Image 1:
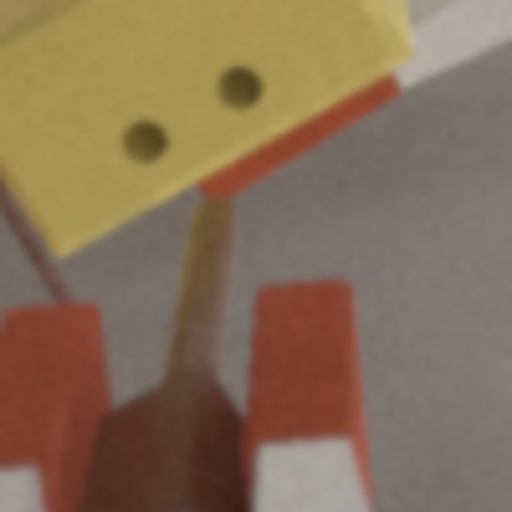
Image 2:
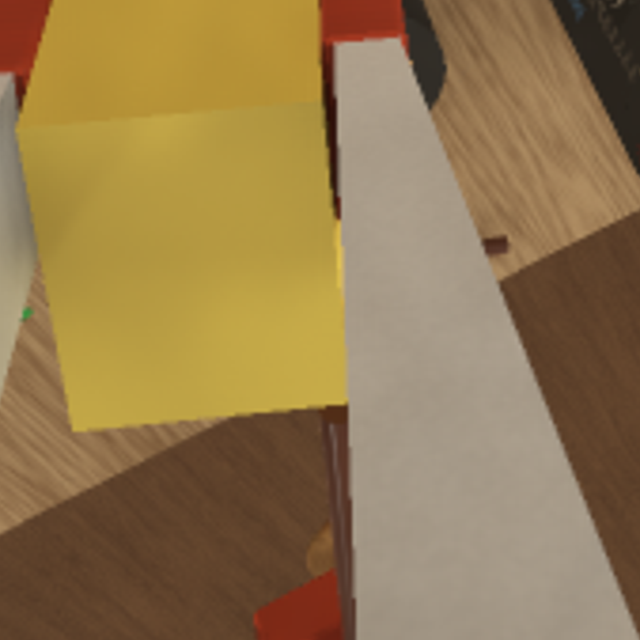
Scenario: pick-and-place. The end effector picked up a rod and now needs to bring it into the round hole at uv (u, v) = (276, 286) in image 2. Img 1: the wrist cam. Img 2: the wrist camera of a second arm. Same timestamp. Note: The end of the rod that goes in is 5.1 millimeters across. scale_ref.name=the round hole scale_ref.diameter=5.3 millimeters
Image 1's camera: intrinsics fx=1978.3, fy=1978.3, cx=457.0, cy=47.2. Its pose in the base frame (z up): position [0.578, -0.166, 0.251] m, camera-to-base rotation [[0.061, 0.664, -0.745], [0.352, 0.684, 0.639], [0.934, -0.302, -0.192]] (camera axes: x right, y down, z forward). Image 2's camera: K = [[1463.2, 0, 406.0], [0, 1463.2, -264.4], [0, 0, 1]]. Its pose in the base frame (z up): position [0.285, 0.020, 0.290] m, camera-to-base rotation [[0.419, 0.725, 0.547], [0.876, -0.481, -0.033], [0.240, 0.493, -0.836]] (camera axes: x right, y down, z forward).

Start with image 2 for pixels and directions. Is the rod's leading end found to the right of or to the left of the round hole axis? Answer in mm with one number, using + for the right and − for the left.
+5.7
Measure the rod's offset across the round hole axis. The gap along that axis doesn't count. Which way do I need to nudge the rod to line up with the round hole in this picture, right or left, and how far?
Left, 5.7 mm
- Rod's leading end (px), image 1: x=215, y=218
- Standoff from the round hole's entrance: 23.4 mm
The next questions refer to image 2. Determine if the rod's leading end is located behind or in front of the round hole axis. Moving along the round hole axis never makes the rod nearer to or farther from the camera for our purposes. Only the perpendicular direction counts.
Behind
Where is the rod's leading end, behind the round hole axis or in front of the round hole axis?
Behind
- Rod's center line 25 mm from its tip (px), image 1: x=201, y=313
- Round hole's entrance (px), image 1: x=240, y=88
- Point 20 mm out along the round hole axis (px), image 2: x=292, y=424
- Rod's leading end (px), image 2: x=339, y=406
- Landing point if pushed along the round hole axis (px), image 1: x=226, y=147
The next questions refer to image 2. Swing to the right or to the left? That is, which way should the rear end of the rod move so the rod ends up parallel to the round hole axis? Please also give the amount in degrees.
0°
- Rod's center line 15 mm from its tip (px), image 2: x=348, y=499
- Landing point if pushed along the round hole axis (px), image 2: x=324, y=249
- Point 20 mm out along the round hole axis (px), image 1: x=232, y=142
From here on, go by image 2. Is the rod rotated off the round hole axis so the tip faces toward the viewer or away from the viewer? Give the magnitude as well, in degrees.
0°
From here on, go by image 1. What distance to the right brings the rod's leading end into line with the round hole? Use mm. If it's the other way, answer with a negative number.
+0.6
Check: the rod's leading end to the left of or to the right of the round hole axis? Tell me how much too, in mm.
0.6 mm left
